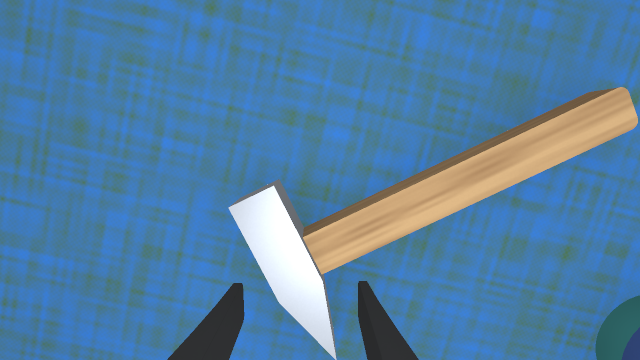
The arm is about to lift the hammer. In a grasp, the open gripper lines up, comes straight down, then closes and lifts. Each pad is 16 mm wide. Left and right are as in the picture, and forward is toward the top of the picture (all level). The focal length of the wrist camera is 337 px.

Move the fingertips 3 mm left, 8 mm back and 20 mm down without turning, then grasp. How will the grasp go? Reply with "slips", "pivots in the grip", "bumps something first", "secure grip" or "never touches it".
secure grip
